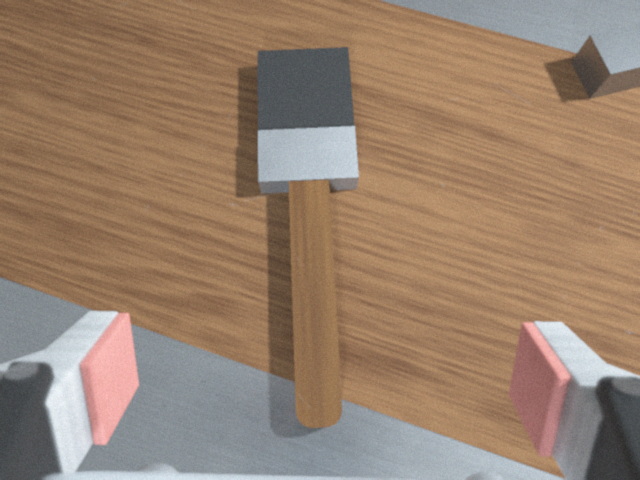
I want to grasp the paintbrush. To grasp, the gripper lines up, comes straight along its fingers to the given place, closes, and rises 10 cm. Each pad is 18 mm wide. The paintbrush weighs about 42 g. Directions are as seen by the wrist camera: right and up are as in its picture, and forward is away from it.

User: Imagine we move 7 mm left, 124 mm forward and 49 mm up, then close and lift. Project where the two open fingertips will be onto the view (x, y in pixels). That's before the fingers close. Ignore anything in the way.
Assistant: (219, 180) and (393, 184)

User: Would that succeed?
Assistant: Yes.

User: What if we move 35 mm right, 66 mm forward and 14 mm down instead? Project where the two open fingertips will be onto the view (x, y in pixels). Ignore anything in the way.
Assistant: (310, 350) and (544, 356)

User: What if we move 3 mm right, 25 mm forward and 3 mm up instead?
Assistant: (181, 316) and (488, 323)

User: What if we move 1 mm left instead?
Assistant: (130, 349) and (509, 358)

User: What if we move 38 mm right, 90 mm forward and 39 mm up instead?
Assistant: (318, 197) and (524, 202)

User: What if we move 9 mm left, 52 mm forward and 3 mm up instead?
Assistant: (165, 304) and (420, 310)

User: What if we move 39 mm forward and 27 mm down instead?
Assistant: (184, 417) and (461, 424)

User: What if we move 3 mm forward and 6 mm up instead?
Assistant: (139, 320) and (508, 328)

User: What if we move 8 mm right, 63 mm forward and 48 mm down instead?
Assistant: (226, 455) and (464, 461)
